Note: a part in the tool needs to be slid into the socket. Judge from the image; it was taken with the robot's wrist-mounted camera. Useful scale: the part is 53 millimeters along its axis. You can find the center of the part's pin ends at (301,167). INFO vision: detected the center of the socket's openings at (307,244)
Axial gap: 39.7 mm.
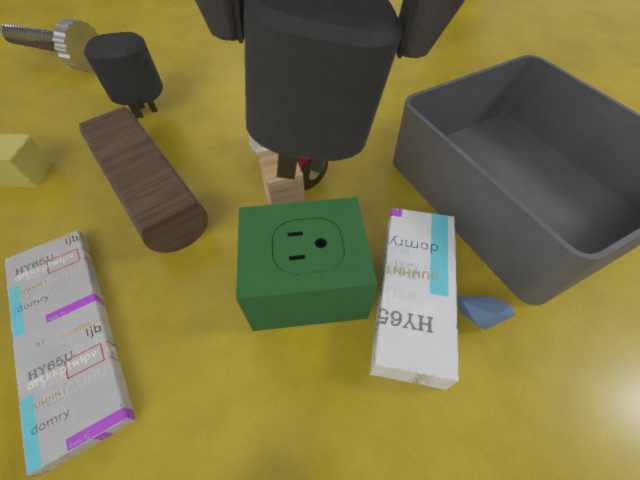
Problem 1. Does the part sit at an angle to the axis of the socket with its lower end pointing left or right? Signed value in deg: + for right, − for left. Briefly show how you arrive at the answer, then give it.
Lower end at (301,167)
50 mm back along its center line: (325,10)
If it were straight, that would be at (287,8)
The difference has a component of 37.4 px right
At about 4.19 px/mm, that's 37.4 / 4.19 = 8.9 mm
Its back end leans asin(8.9 / 50) = 10° that way, so its lower end points left
Answer: -10
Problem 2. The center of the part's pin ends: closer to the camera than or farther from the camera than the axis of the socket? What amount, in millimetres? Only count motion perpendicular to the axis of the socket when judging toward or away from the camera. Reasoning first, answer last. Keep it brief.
Lower end at (301,167), socket at (307,244)
Gap along the axis ≈ 39.7 mm
Pushed straight in, it lands at (306,232)
Its miss has a component of 12.1 px farther from the camera
Scale that way ≈ 1.81 px/mm
Offset = 12.1 / 1.81 = 6.7 mm
Answer: 6.7 mm farther
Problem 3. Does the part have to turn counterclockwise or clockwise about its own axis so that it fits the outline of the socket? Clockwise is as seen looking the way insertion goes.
counterclockwise
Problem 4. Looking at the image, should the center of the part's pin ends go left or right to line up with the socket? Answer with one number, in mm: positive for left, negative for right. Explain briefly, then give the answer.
Lower end at (301,167), socket at (307,244)
Gap along the axis ≈ 39.7 mm
Pushed straight in, it lands at (306,232)
Its miss has a component of 0.2 px left
Scale that way ≈ 2.22 px/mm
Offset = 0.2 / 2.22 = 0.1 mm
Answer: -0.1
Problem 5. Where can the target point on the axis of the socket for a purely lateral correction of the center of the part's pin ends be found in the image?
(302,180)
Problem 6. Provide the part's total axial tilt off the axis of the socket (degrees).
10
